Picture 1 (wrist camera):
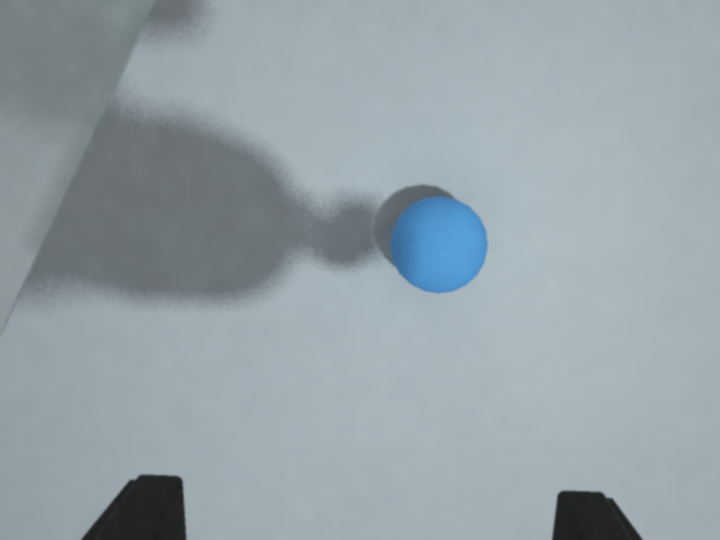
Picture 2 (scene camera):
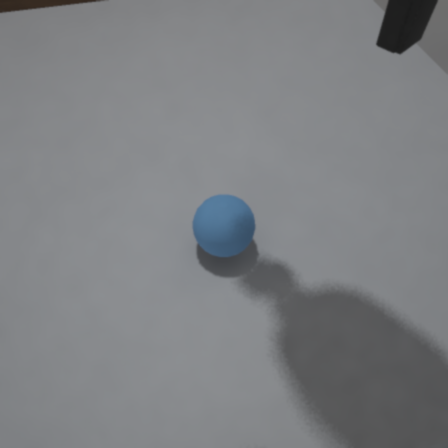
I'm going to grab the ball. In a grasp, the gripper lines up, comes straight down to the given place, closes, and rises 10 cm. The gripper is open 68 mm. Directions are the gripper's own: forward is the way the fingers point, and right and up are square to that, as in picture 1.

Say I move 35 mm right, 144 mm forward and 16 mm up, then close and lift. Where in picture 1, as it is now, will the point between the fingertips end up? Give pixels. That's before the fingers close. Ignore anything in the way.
[457, 264]

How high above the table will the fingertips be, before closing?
24 mm

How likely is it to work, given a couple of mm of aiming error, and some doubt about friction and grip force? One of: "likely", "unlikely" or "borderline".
likely
